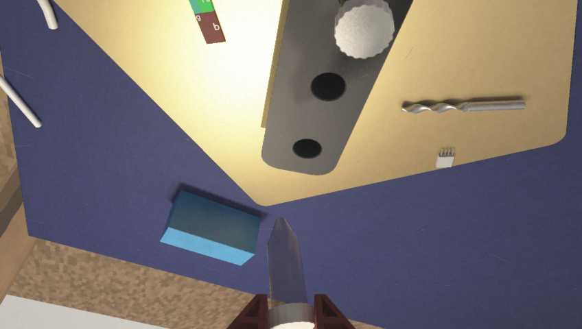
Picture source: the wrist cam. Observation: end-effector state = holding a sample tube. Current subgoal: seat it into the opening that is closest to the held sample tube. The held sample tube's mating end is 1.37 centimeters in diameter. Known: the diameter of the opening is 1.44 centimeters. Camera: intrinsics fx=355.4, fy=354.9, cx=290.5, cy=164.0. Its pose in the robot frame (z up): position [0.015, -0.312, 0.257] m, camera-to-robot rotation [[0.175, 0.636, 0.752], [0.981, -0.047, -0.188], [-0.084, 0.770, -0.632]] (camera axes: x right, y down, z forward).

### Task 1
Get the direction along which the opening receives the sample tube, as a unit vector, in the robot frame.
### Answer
[0.00, 0.00, -1.00]

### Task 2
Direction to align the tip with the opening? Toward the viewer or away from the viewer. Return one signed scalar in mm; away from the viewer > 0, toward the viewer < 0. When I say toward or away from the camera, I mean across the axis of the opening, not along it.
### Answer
0.7

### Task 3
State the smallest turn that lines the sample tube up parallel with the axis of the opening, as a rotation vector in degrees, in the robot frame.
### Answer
[11, -4, 0]

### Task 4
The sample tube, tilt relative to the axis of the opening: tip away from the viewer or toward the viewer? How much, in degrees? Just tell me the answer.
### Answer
1 degree toward

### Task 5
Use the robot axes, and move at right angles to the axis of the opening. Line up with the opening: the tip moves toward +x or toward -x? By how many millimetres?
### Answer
2.8 mm +x

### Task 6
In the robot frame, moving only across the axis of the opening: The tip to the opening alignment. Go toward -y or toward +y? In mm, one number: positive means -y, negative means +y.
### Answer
-9.0

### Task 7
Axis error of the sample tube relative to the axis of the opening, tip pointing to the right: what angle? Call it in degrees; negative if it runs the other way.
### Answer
-11

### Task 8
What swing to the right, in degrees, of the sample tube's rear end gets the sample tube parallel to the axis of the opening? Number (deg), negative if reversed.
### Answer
-11

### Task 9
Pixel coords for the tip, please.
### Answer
(280, 219)

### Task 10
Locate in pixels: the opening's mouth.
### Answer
(307, 149)

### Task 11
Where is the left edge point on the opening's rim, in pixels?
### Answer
(293, 147)

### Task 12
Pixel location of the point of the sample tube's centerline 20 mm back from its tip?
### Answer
(285, 262)

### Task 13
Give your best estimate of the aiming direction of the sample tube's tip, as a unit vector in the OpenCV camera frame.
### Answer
[-0.11, -0.79, 0.61]

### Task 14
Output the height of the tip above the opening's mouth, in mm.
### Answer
42.8

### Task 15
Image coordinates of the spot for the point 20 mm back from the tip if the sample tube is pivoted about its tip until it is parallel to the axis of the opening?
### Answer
(275, 262)

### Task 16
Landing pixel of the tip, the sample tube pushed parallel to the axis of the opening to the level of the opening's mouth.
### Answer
(289, 146)
